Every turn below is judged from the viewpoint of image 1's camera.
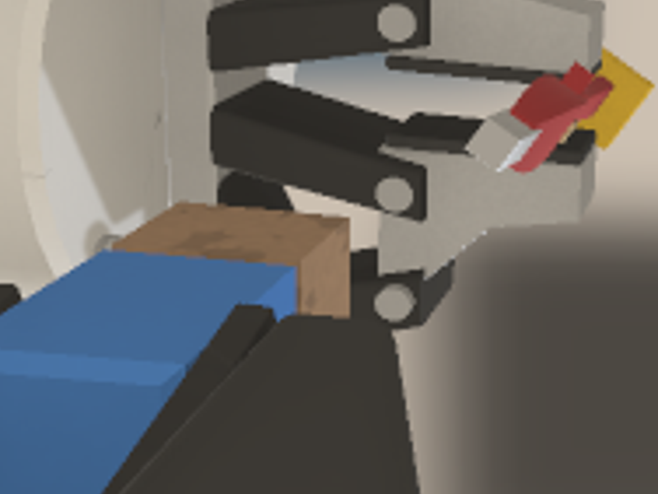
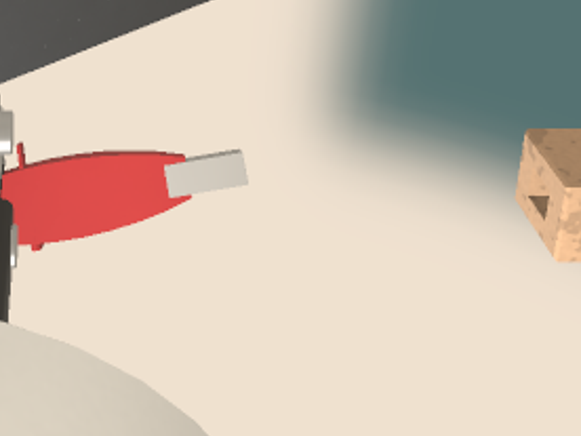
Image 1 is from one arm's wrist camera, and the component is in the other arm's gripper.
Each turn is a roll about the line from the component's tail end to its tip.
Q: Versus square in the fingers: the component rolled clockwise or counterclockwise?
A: Clockwise
